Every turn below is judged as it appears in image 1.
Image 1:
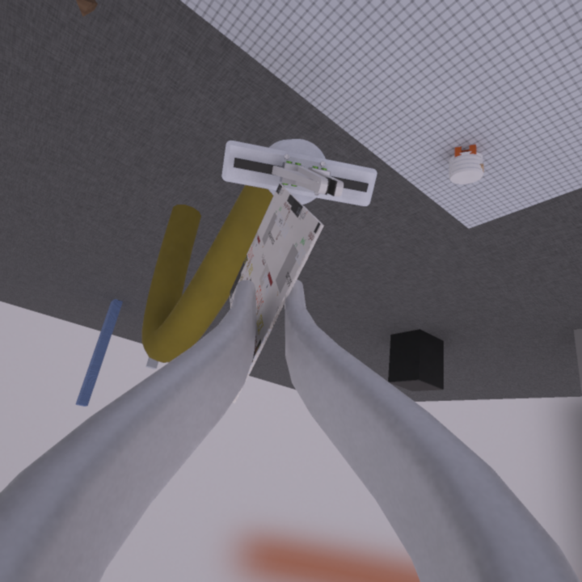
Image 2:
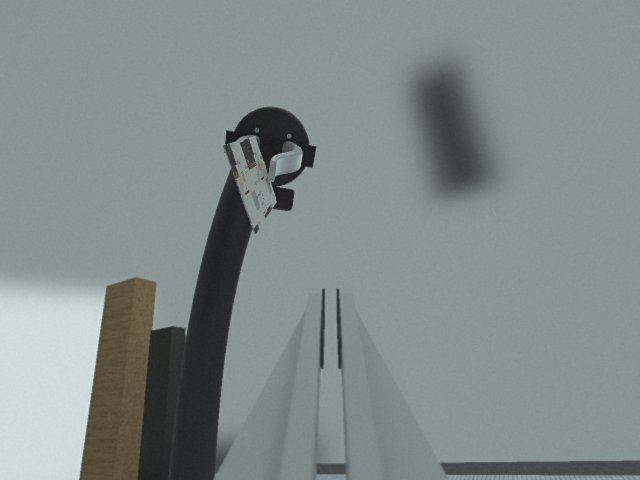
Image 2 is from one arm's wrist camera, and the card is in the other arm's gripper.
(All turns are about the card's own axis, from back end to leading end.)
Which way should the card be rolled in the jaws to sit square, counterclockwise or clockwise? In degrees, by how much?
26° counterclockwise
